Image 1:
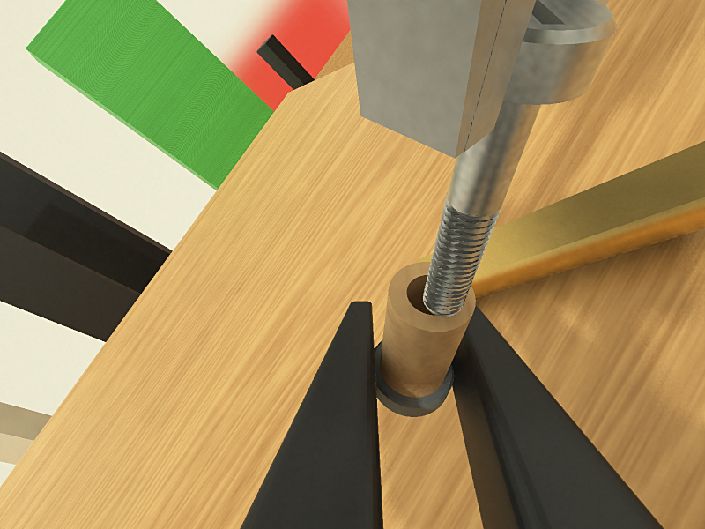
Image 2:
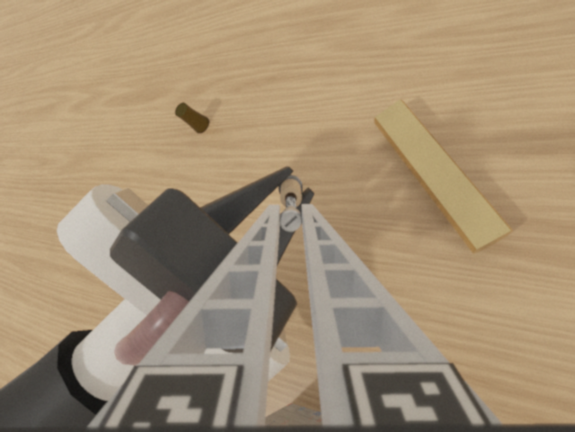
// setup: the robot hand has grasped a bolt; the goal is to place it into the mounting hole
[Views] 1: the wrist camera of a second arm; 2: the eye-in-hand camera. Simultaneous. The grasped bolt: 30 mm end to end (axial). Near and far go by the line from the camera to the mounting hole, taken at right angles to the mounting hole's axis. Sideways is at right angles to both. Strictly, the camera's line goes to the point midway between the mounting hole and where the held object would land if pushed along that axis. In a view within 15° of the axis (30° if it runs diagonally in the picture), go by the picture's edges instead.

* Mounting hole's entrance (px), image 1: (431, 294)
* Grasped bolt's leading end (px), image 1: (442, 301)
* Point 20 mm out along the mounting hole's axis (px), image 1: (469, 151)
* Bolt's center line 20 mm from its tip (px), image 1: (487, 157)
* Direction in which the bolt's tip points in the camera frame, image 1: [0.00, 0.65, 0.76]
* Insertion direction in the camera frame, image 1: [0.00, 0.65, 0.76]
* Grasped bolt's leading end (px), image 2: (290, 201)
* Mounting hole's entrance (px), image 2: (290, 198)
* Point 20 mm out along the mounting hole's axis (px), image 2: (290, 210)
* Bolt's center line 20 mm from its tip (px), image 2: (290, 213)
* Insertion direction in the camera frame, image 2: [0.01, -0.32, 0.95]
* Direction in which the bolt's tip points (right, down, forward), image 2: [0.01, -0.32, 0.95]
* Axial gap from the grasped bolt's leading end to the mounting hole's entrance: 0.1 mm
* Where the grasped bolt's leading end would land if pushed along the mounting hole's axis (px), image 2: (290, 201)
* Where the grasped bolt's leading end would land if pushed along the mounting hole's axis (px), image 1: (442, 301)
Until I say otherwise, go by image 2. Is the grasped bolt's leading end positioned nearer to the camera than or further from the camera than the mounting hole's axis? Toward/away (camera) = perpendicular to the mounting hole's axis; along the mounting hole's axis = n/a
Further
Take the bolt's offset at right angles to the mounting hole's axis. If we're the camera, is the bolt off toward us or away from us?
away from us
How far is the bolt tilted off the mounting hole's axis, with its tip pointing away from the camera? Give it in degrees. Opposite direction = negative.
0
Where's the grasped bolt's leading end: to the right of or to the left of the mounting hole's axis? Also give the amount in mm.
Left, 0.1 mm
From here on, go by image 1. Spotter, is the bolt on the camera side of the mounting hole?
Yes
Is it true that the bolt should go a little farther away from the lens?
Yes
